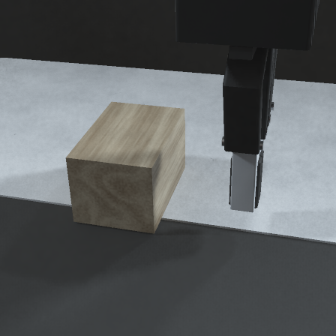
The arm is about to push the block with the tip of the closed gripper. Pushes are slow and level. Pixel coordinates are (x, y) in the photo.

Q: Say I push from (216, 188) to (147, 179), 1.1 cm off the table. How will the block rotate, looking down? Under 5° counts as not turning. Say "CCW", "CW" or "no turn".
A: no turn
